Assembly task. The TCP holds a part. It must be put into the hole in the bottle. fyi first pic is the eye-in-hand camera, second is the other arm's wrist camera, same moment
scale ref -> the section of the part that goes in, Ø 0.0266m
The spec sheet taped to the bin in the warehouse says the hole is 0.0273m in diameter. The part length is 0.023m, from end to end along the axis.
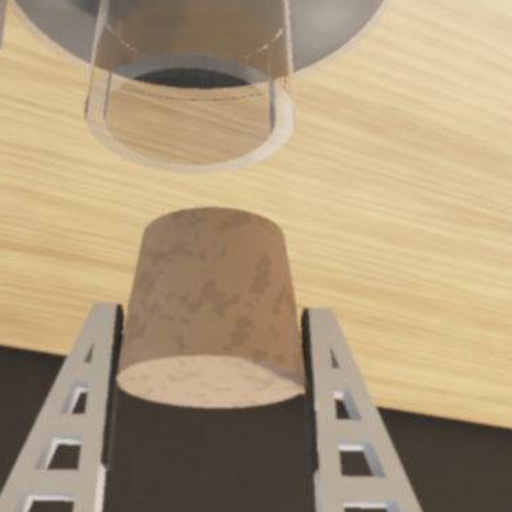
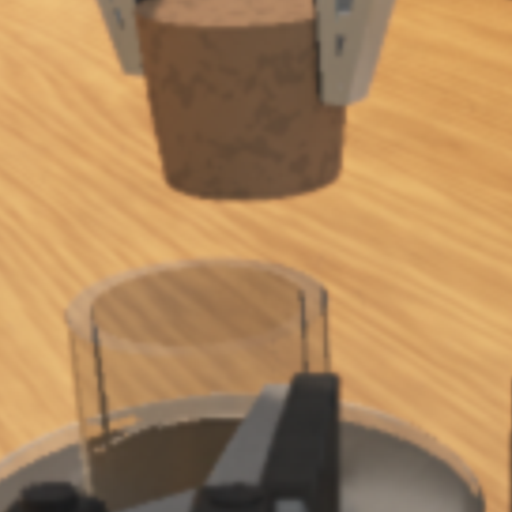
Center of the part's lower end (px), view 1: (213, 239)
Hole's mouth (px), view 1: (189, 121)
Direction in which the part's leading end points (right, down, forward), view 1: [0.02, -0.79, 0.61]
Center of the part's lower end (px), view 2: (253, 174)
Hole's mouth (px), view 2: (198, 303)
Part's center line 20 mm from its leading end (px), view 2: (244, 28)
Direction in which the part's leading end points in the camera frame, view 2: [0.01, 0.93, 0.38]
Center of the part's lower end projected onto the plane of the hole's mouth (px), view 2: (258, 254)
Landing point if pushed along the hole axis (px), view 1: (214, 178)
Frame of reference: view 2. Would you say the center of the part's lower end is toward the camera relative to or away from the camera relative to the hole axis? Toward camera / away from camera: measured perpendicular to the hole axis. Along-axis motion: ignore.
Away
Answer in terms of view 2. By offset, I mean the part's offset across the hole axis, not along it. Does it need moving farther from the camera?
No.
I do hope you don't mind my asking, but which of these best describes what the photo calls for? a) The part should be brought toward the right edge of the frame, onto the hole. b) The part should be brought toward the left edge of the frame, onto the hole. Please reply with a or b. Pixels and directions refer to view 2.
b
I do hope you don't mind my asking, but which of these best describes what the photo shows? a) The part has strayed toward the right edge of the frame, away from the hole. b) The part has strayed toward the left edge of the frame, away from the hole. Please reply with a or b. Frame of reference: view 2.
a
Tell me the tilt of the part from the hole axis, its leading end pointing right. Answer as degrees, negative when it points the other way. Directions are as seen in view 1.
0
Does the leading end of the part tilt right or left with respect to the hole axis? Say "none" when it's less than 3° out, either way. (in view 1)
none
